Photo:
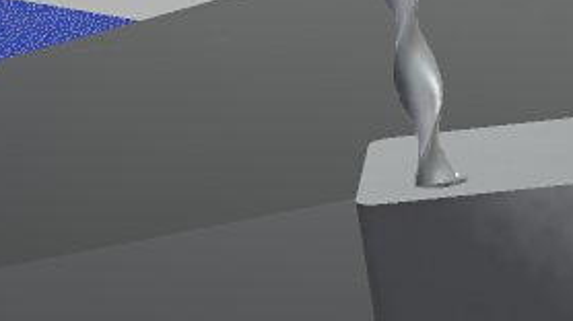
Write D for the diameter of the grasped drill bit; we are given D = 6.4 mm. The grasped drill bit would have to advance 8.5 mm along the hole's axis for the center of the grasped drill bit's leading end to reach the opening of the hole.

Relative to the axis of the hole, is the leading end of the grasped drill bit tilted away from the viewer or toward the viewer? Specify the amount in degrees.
12 degrees toward

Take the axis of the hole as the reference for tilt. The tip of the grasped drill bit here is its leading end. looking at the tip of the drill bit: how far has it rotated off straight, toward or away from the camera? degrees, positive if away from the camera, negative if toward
-12°

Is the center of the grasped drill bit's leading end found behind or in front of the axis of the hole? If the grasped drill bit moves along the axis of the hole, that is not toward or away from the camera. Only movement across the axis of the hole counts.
In front

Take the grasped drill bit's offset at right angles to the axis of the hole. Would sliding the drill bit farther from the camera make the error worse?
No

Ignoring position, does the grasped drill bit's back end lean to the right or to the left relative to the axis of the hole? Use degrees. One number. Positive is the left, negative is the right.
+2
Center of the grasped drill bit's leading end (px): [436, 183]
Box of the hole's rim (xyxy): [415, 174, 466, 187]
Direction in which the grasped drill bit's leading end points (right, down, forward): [0.14, 0.96, -0.23]
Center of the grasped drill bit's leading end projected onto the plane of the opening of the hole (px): [446, 245]
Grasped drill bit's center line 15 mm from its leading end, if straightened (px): [419, 74]
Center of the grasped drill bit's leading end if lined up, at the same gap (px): [432, 126]
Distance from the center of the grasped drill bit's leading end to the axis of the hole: 38.1 mm
